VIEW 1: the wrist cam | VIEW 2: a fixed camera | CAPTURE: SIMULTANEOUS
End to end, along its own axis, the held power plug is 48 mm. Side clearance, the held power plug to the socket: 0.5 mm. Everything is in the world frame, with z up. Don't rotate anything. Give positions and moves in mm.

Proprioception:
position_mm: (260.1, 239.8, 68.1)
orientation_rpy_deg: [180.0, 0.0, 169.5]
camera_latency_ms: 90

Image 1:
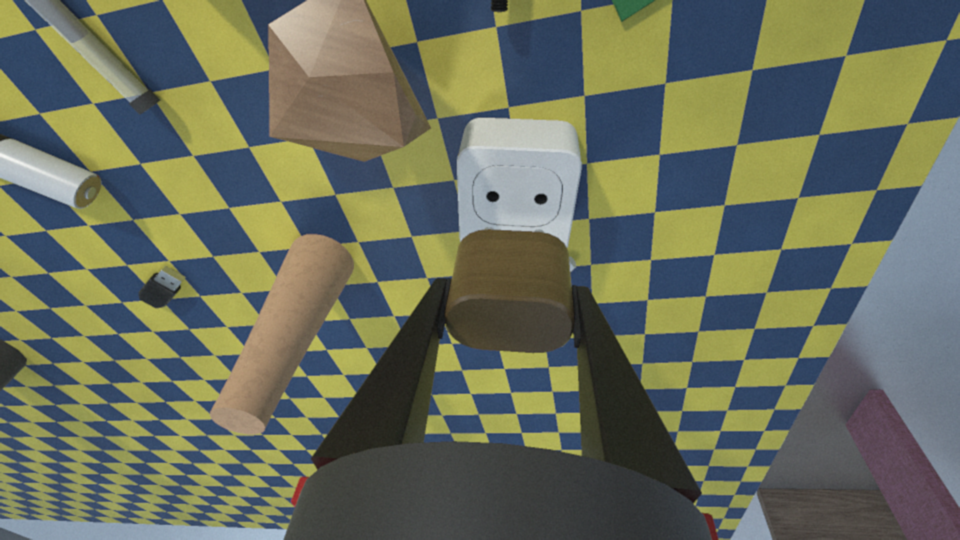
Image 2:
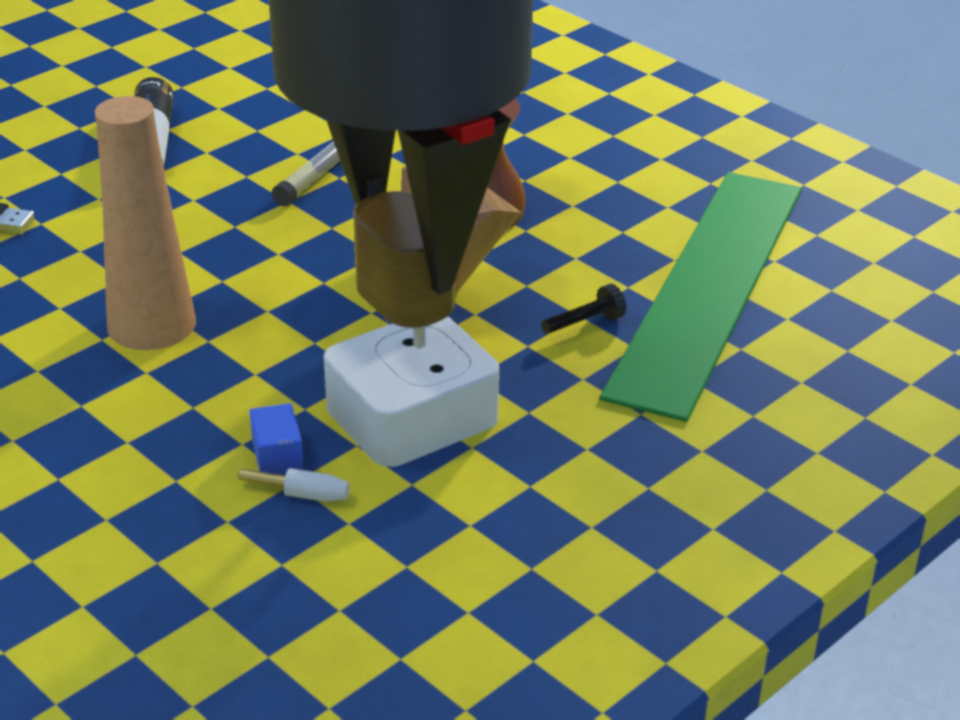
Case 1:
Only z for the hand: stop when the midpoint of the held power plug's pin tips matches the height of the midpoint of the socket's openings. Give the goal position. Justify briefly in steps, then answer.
Now at (260.1, 239.8, 68.1)
Move by (0.0, 0.0, -12.8)
x: 260.1 + 0.0 = 260.1
y: 239.8 + 0.0 = 239.8
z: 68.1 - 12.8 = 55.3
=> (260.1, 239.8, 55.3)

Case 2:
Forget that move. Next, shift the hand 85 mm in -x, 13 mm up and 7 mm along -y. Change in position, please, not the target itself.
(-85.0, -7.0, 13.0)
